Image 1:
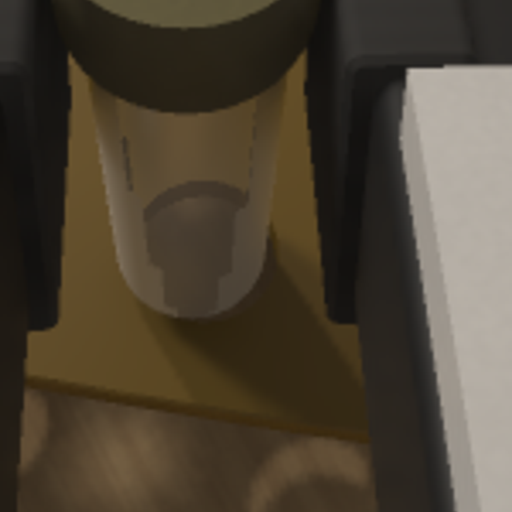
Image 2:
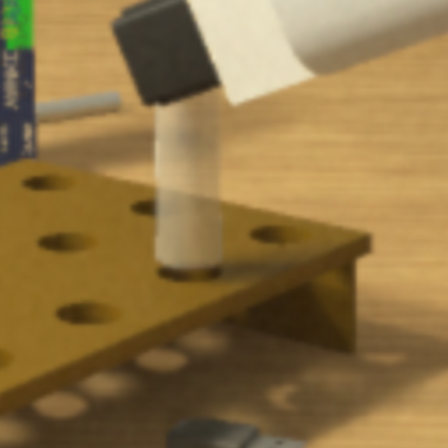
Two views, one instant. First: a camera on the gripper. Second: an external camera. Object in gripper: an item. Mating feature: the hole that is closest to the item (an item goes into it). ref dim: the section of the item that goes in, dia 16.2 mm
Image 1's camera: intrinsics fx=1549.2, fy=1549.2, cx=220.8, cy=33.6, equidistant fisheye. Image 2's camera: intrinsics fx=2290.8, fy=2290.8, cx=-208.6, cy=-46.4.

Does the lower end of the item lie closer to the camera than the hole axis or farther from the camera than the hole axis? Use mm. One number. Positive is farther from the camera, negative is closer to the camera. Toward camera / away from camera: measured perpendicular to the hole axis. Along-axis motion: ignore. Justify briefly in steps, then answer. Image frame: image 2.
Image 2: lower end at [189, 262], hole at [189, 272]
Image 1: lower end at [191, 249], hole at [204, 250]
Let g be the gap along the axis, d the offset away from image 2's camera, and s the offset to the right in image 2
s ≈ 0.2 mm
In image 2 it looks 2.6 mm out along the axis: 0.95 g + 0.32 d = 2.6
In image 1 it looks -1.4 mm across the axis (right is positive): 0.88 d + 0.47 s = -1.4
Solving: g = 3.3 mm, d = -1.7 mm
Answer: -1.7
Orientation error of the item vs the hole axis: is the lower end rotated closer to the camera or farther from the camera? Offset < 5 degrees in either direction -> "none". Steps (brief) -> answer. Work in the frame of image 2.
If it were straight, the item would be seen about 72° from end-on
It's seen about 72° from end-on
Its rear end leans 72 - 72 = 0°
Answer: none
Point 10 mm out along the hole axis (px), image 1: [204, 221]
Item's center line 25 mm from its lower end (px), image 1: [189, 170]
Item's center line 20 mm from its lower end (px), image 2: [188, 186]
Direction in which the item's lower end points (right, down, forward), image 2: [0.05, 0.98, 0.18]
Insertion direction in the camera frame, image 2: [0.05, 0.98, 0.18]
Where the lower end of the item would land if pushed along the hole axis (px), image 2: [189, 274]
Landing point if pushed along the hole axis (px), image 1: [191, 258]
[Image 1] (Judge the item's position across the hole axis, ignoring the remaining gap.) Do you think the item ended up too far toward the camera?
Yes
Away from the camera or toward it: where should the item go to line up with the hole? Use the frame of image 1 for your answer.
Away from it
